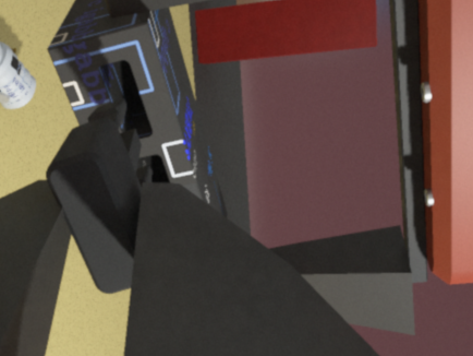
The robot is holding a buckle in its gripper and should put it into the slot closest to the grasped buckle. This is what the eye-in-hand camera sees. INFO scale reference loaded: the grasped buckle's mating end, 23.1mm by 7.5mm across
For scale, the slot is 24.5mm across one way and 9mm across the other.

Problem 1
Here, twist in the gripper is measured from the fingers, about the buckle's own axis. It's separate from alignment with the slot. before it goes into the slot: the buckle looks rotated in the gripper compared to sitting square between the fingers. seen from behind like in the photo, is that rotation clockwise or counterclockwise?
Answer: counterclockwise
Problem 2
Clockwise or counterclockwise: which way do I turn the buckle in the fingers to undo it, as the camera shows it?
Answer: clockwise
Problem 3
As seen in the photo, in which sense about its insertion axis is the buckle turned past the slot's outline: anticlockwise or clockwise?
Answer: anticlockwise
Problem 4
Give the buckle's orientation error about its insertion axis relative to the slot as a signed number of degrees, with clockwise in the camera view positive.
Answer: -4°
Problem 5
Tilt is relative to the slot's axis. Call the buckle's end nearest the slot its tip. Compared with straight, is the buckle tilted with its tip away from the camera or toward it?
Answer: It's tilted with its tip away from the camera.
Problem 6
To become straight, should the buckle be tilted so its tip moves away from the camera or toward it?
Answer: It should be tilted so its tip moves toward the camera.
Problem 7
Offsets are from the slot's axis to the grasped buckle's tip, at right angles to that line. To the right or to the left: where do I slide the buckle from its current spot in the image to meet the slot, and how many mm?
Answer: To the left, 1.8 mm
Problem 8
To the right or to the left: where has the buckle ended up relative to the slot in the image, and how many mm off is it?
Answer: To the right, 1.8 mm
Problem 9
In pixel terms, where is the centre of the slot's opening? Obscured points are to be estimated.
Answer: (126, 102)
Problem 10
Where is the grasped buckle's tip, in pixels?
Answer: (124, 140)
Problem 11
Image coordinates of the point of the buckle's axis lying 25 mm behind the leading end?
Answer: (114, 174)
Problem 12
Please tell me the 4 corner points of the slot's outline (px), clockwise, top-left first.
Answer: (96, 66), (128, 58), (154, 135), (125, 142)
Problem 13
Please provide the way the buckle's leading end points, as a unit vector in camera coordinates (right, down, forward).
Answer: [0.03, -0.40, 0.92]
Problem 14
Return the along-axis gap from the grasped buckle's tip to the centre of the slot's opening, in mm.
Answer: 19.6
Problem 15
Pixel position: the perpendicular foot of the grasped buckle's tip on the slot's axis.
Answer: (118, 137)
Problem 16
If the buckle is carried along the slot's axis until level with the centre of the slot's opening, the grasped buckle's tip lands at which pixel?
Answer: (132, 105)
